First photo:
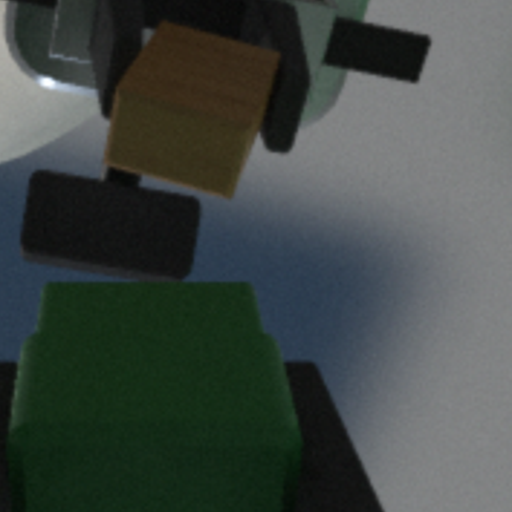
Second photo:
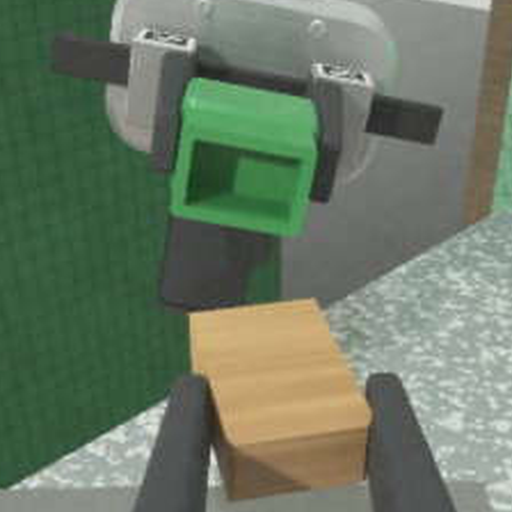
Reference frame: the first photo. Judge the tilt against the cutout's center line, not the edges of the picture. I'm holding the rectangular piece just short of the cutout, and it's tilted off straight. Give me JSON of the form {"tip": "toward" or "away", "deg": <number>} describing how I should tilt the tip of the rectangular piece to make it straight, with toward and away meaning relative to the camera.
{"tip": "toward", "deg": 4}
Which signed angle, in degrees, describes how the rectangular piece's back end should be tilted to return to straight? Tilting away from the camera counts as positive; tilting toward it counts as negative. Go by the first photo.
+4°
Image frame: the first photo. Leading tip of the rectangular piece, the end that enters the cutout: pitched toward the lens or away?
Away
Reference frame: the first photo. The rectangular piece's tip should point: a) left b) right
b
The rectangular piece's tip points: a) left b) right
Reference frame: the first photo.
a
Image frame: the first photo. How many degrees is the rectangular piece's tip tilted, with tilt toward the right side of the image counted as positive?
-14°
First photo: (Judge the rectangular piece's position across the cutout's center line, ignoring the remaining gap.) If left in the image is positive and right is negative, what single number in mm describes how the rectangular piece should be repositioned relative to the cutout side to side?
+6.3 mm
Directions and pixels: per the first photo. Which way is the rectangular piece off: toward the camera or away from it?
Toward the camera, 14.2 mm.
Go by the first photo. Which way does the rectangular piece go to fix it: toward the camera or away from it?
Away from the camera, 14.2 mm.
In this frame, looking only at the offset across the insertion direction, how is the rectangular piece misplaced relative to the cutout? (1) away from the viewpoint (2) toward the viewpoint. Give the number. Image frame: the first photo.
2
